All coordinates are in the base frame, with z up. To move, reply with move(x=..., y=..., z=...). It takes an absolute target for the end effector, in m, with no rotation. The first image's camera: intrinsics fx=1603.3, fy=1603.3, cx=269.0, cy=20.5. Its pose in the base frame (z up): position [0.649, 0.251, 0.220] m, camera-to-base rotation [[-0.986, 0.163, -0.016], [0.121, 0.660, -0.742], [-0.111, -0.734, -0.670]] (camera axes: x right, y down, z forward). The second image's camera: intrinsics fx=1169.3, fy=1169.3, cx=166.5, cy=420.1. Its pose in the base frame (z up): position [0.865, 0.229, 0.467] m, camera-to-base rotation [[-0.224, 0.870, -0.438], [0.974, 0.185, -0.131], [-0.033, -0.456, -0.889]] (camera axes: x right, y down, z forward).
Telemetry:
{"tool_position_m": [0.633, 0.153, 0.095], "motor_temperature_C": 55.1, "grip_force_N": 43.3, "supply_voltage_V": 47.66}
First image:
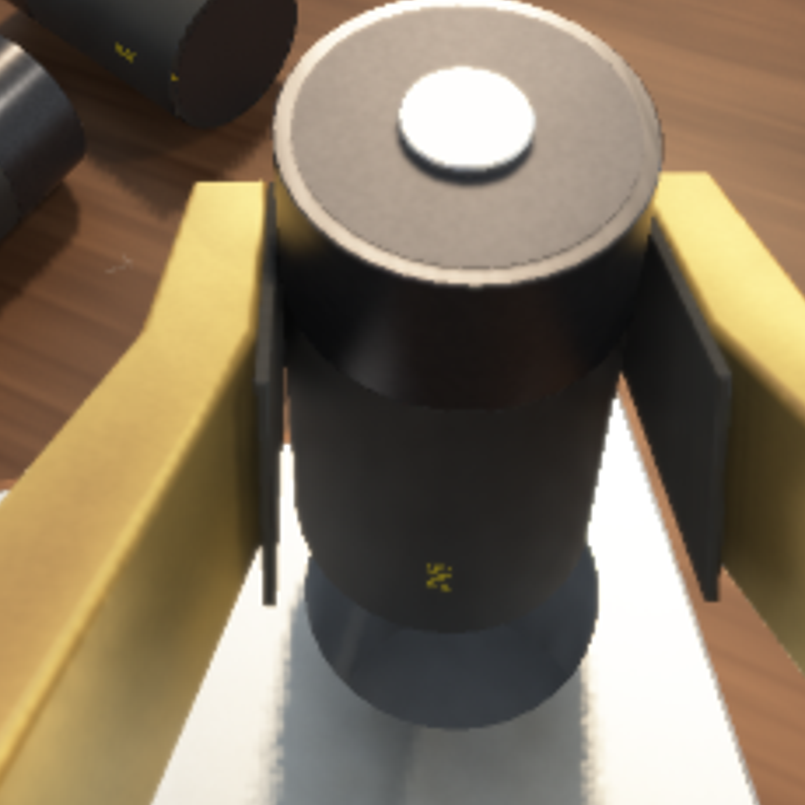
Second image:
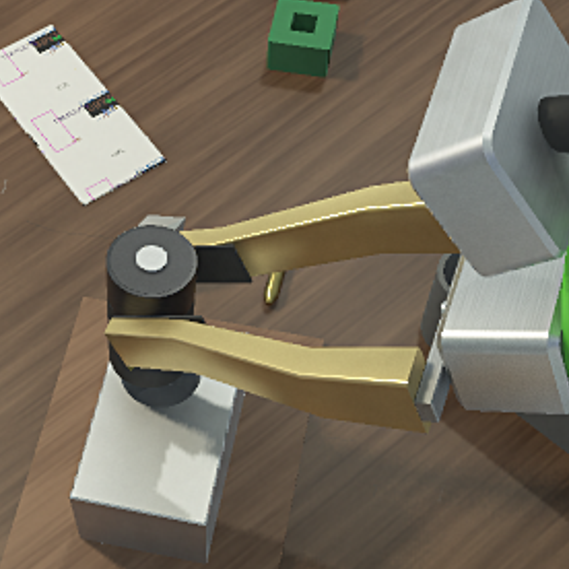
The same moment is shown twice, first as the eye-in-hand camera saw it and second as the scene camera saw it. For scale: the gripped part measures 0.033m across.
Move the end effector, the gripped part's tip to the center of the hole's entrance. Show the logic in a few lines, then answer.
Now at [0.633, 0.153, 0.095]
Move by [0.000, 0.004, -0.012]
x: 0.633 + 0.000 = 0.633
y: 0.153 + 0.004 = 0.157
z: 0.095 - 0.012 = 0.083
So: move(x=0.633, y=0.157, z=0.083)
